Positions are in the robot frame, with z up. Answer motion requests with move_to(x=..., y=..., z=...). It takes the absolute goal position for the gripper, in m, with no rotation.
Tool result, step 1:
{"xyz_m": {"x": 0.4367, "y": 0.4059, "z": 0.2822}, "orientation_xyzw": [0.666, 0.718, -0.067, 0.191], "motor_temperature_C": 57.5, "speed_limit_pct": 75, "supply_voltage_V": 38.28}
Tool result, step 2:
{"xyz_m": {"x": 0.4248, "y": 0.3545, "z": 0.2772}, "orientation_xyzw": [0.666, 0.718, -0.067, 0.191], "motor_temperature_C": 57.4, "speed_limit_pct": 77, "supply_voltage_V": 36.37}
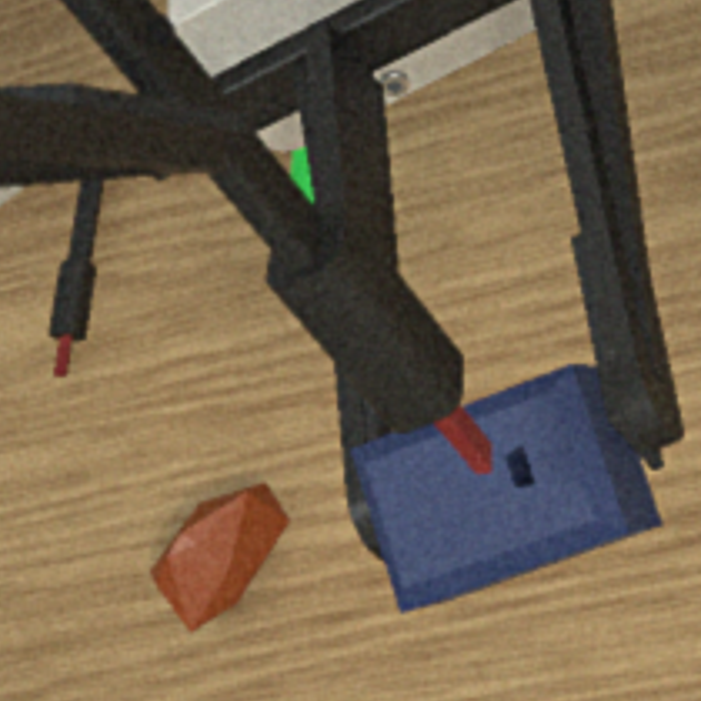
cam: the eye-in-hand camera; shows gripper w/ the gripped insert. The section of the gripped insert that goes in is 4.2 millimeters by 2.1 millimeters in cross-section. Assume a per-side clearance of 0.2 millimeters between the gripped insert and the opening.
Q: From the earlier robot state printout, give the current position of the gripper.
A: {"x": 0.4248, "y": 0.3545, "z": 0.2772}

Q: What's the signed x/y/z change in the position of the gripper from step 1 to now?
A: {"x": -0.0119, "y": -0.0514, "z": -0.0050}
